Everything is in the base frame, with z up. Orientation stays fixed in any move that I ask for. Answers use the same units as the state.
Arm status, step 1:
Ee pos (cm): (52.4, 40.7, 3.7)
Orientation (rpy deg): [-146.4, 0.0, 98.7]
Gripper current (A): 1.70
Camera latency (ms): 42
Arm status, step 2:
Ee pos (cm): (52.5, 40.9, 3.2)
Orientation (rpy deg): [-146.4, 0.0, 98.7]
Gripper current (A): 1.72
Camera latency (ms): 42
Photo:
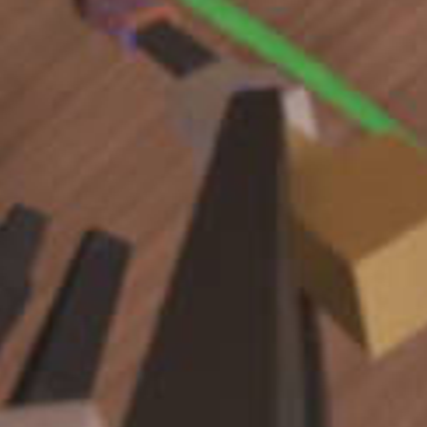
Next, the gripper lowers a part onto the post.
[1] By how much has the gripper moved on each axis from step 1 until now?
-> (0.1, 0.2, -0.5)

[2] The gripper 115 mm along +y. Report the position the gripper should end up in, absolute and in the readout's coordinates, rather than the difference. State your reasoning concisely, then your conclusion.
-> Now at (52.5, 40.9, 3.2)
Move by (0.0, 11.5, 0.0)
x: 52.5 + 0.0 = 52.5
y: 40.9 + 11.5 = 52.4
z: 3.2 + 0.0 = 3.2
Answer: (52.5, 52.4, 3.2)

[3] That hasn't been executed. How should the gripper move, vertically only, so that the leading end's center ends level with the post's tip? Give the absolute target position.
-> (52.5, 40.9, 2.5)
